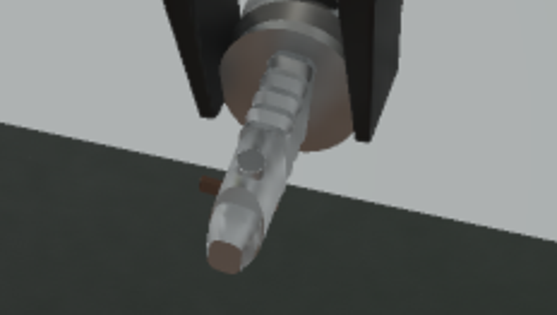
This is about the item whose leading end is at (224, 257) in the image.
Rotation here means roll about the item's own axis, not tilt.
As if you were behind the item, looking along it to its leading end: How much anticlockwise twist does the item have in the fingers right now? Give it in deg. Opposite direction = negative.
+11
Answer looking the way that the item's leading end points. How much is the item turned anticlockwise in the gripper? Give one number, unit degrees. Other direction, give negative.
+11
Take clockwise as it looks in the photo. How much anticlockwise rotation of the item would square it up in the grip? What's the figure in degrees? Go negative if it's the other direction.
+11
